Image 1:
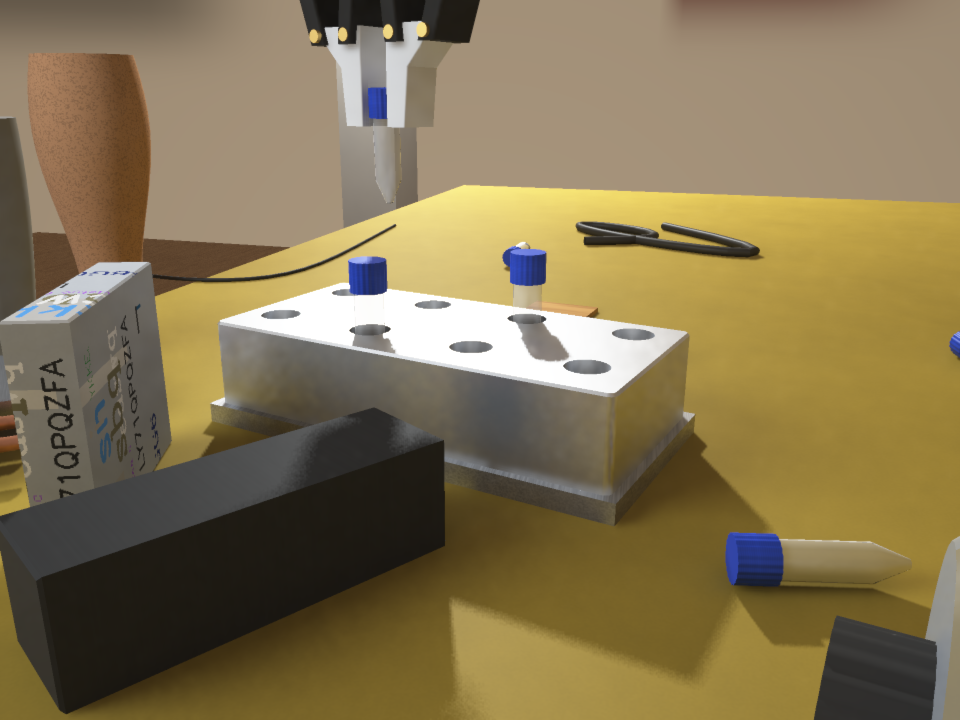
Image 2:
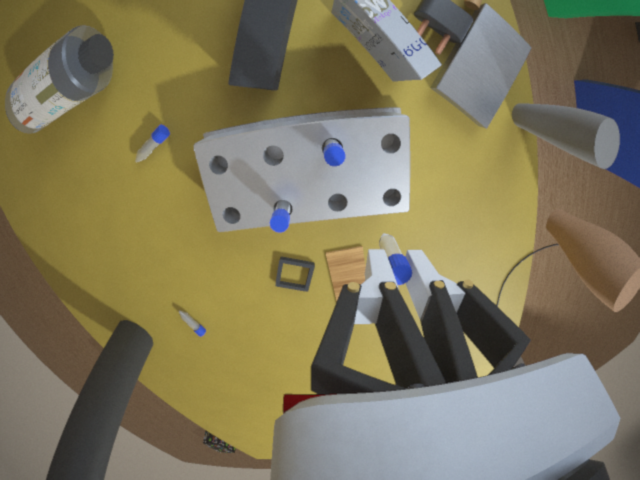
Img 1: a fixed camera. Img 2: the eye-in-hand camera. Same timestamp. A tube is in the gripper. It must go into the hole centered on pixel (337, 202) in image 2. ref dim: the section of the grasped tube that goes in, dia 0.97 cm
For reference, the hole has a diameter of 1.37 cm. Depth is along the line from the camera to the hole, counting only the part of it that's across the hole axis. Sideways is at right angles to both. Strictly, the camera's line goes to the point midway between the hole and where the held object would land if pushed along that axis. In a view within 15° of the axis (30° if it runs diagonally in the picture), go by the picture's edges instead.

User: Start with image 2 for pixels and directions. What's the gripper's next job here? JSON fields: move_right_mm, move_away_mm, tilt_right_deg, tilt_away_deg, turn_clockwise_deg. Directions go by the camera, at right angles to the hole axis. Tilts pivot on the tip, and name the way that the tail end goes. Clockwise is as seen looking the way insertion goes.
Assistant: {"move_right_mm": -21.9, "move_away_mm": -14.8, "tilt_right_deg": 0, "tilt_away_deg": 2, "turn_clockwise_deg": 0}
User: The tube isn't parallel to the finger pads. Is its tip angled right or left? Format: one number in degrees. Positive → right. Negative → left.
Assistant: 2
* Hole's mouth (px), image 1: [432, 304]
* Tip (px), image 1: [389, 202]
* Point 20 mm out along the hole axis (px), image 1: [432, 250]
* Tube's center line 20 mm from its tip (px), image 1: [387, 148]
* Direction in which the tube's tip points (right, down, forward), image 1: [0.00, 0.94, 0.35]
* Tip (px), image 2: [384, 235]
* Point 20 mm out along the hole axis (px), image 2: [340, 215]
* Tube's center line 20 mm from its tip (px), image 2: [391, 252]
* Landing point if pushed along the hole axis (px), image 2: [373, 211]
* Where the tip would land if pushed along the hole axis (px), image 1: [392, 291]
